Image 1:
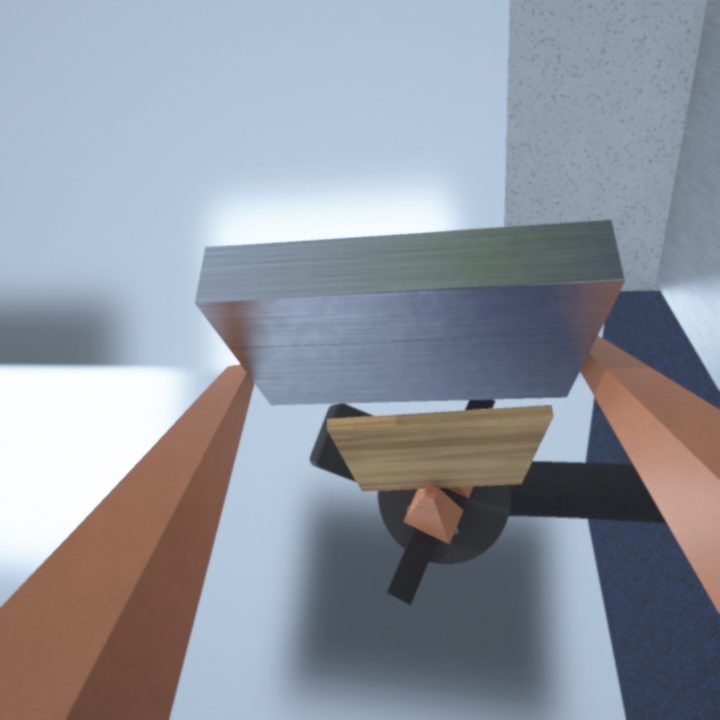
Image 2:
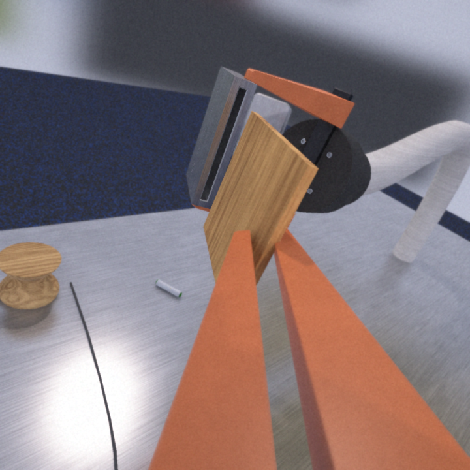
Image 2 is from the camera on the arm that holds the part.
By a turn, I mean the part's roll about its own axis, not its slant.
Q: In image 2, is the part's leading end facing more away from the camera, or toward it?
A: Away

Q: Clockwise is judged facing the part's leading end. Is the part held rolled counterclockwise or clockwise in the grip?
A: Counterclockwise

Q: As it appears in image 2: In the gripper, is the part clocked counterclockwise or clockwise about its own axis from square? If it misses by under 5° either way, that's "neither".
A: Clockwise
